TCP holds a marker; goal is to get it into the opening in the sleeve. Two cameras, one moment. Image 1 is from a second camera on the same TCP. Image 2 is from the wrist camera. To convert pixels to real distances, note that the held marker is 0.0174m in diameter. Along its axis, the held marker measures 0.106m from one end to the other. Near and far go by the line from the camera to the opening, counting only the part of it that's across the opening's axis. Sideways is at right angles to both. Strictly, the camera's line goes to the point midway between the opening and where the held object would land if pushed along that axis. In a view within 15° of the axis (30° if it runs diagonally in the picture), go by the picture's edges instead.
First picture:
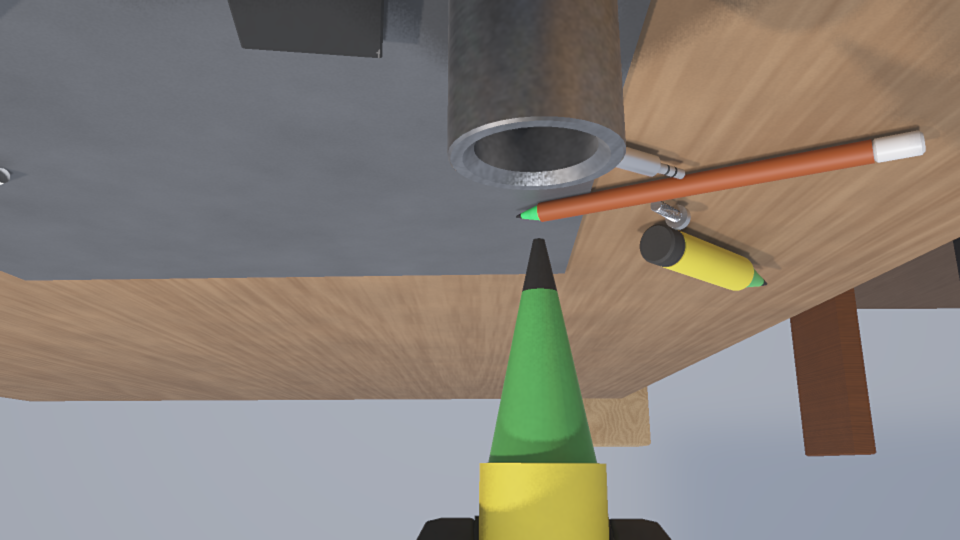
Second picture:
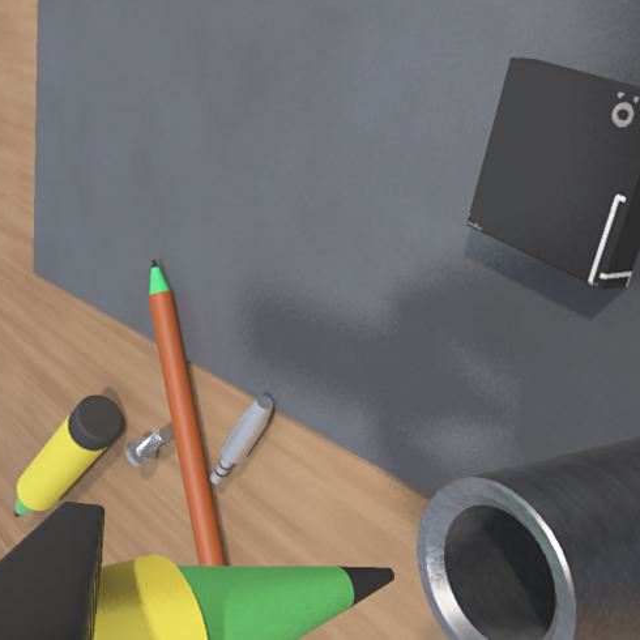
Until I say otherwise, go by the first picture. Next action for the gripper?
Move the marker 7 mm towards the camera. Then slide it straight in.
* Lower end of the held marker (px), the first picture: [538, 239]
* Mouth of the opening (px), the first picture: [536, 159]
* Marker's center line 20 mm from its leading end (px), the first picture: [541, 375]
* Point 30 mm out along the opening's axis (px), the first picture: [541, 369]
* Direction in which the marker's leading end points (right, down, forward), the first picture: [0.00, -0.97, 0.25]
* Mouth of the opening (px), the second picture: [487, 579]
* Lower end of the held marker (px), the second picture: [389, 574]
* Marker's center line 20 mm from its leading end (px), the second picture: [258, 610]
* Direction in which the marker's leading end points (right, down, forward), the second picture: [0.87, -0.06, 0.49]
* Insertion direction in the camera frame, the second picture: [0.87, -0.08, 0.49]
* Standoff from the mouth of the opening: 10 mm
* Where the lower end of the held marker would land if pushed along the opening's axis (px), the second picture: [447, 557]
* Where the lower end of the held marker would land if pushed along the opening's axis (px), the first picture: [537, 176]
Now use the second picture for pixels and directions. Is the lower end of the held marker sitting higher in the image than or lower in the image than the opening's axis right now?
Higher
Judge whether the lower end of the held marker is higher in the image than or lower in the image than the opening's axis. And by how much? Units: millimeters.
4 mm higher
